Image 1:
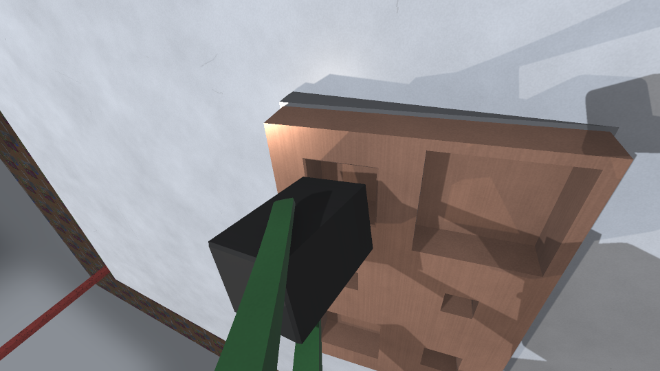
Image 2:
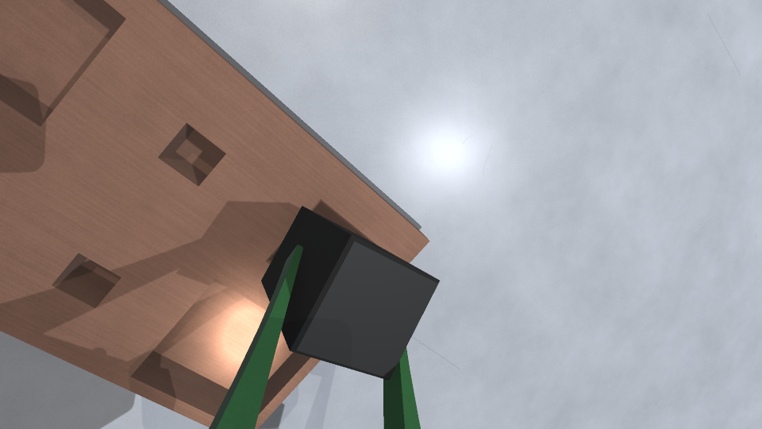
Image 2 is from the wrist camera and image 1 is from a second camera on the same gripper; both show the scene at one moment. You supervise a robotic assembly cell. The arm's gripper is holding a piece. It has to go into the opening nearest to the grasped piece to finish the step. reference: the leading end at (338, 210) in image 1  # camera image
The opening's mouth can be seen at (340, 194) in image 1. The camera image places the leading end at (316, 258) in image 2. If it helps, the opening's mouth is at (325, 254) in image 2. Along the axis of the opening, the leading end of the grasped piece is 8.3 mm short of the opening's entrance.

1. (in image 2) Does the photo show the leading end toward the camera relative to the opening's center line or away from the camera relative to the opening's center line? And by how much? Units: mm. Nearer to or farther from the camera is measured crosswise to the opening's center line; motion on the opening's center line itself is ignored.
Toward, 2.2 mm
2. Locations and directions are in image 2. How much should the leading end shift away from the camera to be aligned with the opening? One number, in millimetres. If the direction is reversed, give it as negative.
+2.2
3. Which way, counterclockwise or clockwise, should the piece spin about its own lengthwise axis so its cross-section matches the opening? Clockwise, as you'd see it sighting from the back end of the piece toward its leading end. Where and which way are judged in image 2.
Clockwise
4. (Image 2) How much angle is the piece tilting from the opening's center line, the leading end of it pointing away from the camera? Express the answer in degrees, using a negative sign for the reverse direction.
+4.4
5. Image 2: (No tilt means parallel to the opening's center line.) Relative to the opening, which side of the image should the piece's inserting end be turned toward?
Right
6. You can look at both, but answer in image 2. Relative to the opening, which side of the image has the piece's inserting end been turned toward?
Left
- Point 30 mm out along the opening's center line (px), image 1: (320, 233)
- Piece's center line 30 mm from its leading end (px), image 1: (303, 244)
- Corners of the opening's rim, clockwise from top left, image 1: (304, 159), (376, 169), (374, 226), (311, 214)
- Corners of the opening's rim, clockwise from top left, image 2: (320, 201), (378, 248), (329, 302), (268, 260)
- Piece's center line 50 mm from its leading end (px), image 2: (358, 299)
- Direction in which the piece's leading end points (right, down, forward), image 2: [-0.44, -0.16, 0.88]
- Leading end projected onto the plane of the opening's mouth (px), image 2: (316, 251)
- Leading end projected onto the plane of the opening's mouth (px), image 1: (343, 200)
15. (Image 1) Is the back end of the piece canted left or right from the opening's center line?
Left
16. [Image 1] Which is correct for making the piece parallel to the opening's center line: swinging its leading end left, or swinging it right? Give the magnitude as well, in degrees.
Left, 14.8°
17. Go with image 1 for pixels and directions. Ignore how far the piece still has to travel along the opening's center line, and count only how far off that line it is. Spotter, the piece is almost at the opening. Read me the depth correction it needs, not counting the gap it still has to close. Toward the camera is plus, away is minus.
+3.5 mm
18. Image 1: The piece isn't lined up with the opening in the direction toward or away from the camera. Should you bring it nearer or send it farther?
Nearer
